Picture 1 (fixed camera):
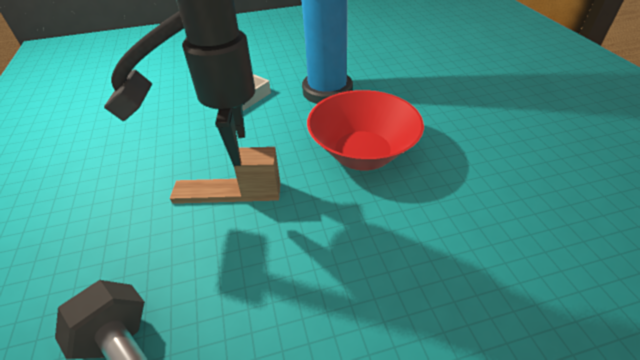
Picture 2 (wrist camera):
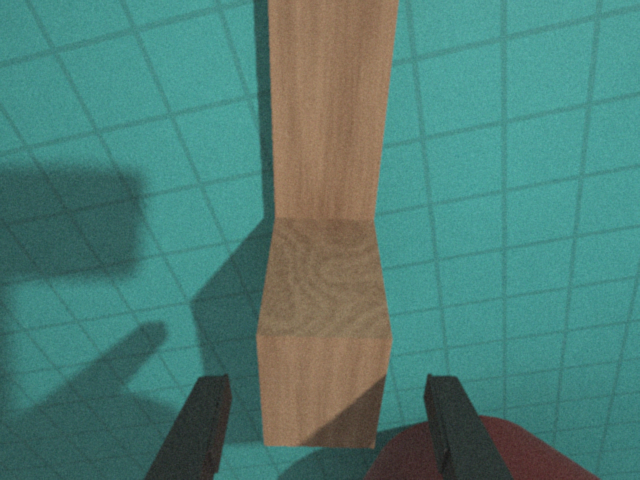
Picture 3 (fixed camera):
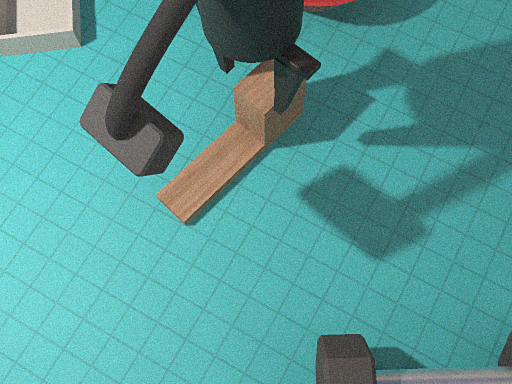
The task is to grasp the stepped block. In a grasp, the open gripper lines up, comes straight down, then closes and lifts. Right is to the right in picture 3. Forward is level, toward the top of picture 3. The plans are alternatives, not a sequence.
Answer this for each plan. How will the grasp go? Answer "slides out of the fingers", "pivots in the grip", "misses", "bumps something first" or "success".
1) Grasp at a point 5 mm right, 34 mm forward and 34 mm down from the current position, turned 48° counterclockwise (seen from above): slides out of the fingers
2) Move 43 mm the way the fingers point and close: success
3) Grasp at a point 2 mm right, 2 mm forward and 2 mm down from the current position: misses
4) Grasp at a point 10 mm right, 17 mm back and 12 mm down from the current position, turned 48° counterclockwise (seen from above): slides out of the fingers
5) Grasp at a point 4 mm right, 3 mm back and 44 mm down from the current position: success
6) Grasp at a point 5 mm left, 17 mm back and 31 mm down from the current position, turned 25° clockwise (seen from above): bumps something first
